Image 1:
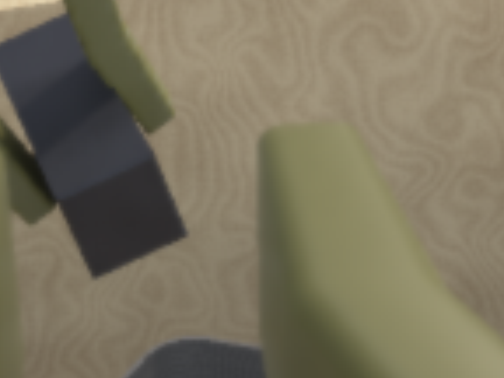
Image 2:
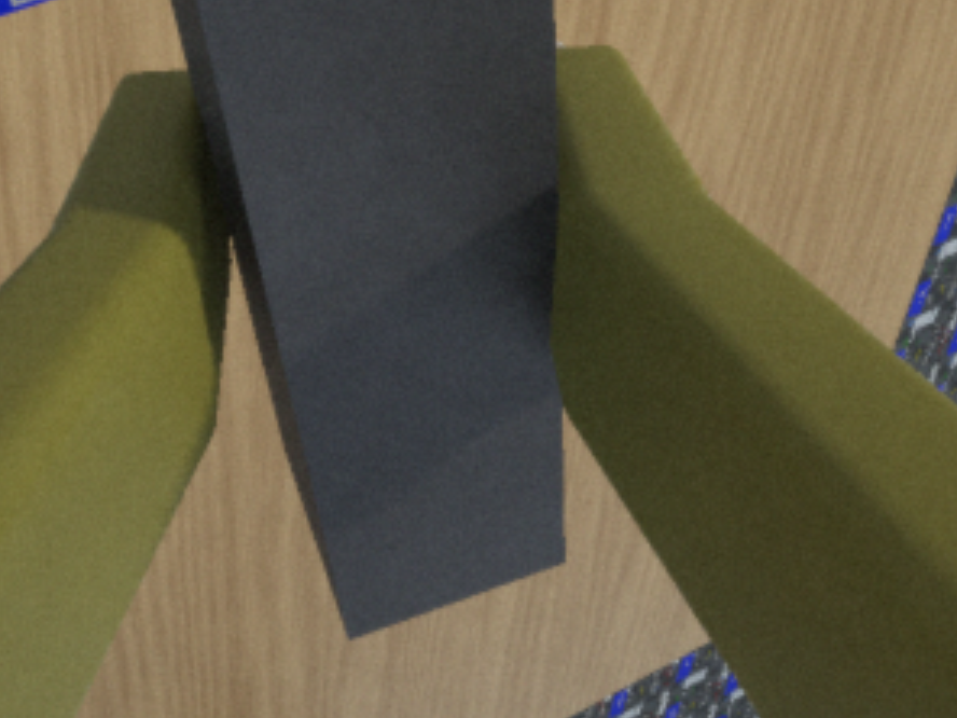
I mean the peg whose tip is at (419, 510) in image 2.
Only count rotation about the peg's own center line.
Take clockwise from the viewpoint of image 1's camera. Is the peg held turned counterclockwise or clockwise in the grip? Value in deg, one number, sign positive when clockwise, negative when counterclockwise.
16
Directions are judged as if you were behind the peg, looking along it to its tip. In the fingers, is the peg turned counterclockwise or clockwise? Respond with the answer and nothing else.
counterclockwise
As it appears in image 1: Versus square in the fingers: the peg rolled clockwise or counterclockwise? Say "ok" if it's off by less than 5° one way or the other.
clockwise
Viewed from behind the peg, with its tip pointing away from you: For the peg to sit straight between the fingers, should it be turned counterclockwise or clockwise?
clockwise
